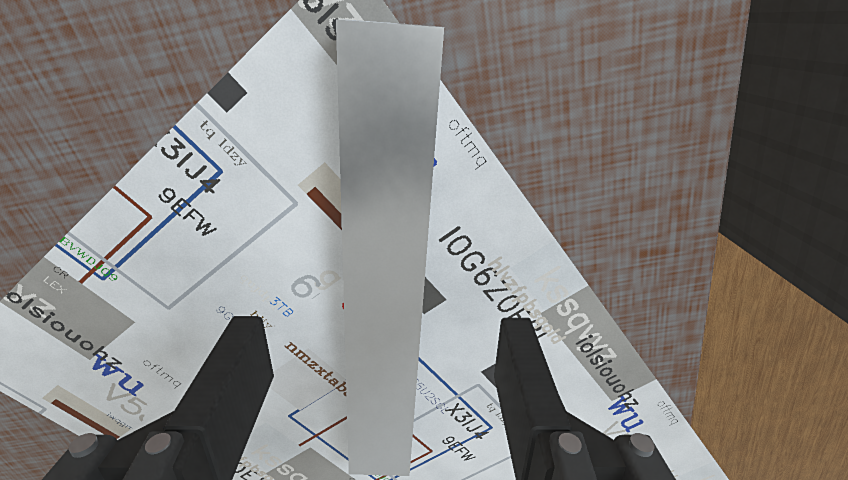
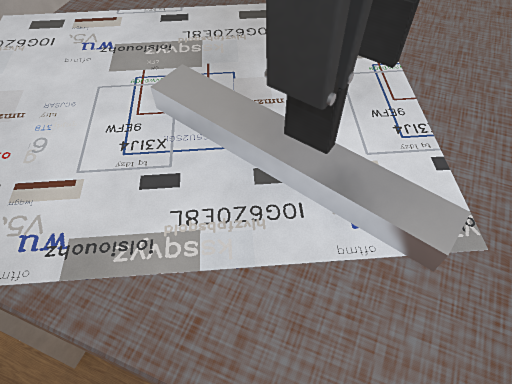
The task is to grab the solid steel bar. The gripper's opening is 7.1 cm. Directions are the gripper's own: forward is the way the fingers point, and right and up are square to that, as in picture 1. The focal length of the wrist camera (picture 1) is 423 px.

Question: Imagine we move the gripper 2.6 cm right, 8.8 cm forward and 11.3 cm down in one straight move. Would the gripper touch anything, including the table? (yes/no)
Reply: yes

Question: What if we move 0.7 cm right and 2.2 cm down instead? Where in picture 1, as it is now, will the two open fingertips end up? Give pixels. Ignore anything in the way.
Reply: (300, 397) and (511, 397)

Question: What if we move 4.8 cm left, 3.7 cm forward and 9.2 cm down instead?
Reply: (222, 440) and (368, 440)

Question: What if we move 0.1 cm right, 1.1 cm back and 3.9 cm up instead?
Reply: (234, 255) and (522, 257)

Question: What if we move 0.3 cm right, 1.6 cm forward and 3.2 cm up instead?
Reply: (279, 234) and (508, 235)

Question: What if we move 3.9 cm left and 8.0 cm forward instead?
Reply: (240, 231) and (389, 232)

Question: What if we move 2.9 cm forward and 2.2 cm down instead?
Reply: (300, 339) and (479, 340)

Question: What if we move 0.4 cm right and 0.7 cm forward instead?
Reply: (287, 332) and (504, 333)

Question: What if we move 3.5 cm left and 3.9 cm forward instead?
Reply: (211, 278) and (392, 279)
